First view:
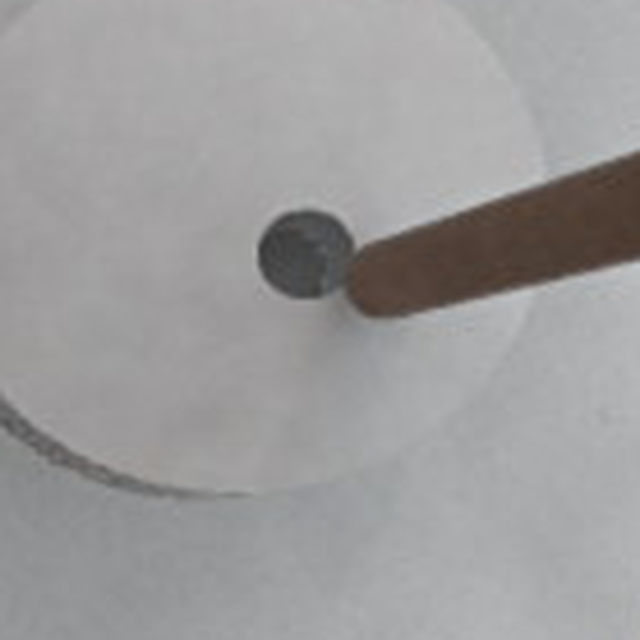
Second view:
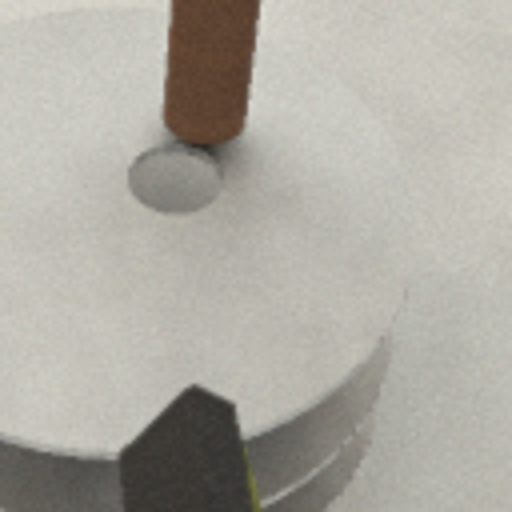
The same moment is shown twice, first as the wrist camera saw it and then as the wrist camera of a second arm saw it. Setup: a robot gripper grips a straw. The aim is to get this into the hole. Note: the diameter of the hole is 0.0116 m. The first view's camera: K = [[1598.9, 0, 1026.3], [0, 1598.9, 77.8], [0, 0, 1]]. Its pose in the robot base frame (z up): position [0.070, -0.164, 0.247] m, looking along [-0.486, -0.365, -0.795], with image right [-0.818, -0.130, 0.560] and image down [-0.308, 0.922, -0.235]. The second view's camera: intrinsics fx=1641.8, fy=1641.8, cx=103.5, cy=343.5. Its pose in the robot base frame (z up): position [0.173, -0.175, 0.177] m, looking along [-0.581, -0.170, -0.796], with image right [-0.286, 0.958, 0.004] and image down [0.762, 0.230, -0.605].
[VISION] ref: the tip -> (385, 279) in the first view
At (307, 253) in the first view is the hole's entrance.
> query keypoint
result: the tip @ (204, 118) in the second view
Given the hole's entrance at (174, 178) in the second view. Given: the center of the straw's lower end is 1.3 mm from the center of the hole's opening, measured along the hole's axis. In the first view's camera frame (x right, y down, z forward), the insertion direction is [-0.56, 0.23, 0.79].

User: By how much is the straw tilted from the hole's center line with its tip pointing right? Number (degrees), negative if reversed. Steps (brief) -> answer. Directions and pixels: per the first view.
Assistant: Tip at (385, 279)
50 mm back along its center line: (560, 229)
If it were straight, that would be at (503, 214)
The difference has a component of 59.9 px right
At about 9.62 px/mm, that's 59.9 / 9.62 = 6.2 mm
Its tail end leans asin(6.2 / 50) = 7° that way, so its tip points left
So: -7
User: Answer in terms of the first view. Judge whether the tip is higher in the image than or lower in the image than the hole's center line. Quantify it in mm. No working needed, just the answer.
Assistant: Lower, 2.6 mm
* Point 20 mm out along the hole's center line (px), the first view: (342, 228)
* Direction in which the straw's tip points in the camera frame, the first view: [-0.66, 0.20, 0.73]
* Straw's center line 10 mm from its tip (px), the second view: (210, 51)
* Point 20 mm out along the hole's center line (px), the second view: (181, 55)
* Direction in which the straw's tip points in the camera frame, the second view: [-0.04, 0.70, 0.72]
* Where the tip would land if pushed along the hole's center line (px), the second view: (203, 125)
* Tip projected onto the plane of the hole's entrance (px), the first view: (383, 281)
